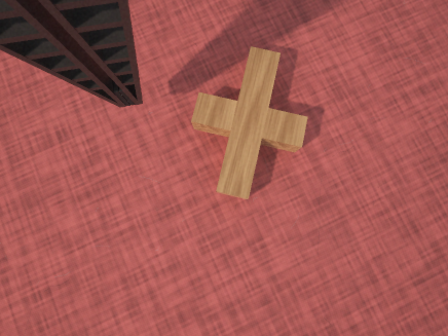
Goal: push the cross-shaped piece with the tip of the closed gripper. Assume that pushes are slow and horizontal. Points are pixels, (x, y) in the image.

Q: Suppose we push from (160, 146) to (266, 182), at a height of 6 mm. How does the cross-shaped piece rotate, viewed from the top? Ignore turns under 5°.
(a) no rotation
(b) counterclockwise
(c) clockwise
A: b
